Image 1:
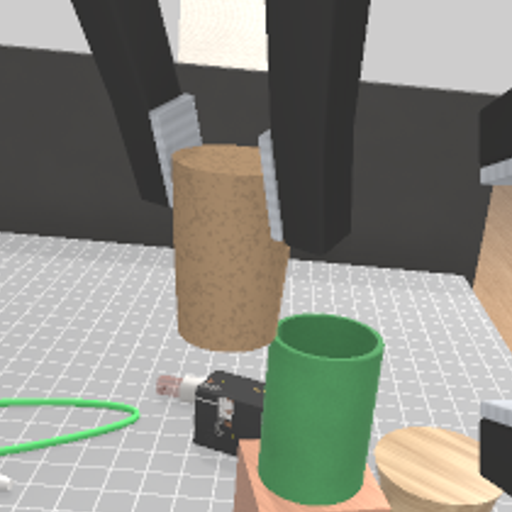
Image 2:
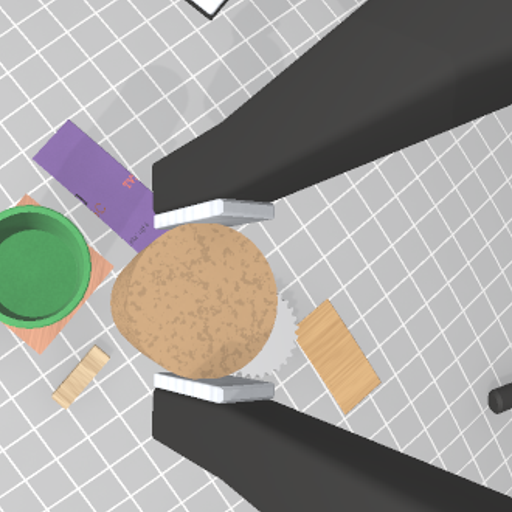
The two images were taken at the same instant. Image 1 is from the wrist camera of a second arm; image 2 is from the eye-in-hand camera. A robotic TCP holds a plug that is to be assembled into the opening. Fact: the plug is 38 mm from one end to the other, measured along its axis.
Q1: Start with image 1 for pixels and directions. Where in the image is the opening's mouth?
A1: (327, 335)

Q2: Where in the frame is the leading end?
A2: (227, 329)

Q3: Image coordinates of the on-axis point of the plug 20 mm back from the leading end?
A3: (232, 243)

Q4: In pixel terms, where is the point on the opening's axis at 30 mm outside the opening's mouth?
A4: (341, 218)

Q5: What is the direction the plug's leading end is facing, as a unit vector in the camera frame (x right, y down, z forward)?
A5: [-0.08, 0.92, 0.39]

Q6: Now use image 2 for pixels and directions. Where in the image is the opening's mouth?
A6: (29, 266)

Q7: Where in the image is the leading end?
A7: (159, 302)

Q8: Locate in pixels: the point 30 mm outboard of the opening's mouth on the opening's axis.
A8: (24, 257)

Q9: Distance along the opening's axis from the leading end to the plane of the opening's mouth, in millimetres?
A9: 7.5 mm

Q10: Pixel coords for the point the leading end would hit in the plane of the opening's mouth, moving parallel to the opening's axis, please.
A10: (153, 302)

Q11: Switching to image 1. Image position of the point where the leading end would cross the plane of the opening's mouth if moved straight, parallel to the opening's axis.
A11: (225, 359)

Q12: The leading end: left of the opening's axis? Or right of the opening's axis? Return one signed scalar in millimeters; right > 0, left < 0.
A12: -23.3

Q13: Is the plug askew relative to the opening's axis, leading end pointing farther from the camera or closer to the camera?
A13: Farther

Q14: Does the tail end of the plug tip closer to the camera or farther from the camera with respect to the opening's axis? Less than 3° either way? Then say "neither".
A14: neither

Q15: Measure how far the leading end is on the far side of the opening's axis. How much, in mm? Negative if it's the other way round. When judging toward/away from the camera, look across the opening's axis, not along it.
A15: -18.6

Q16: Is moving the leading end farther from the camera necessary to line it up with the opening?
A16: Yes
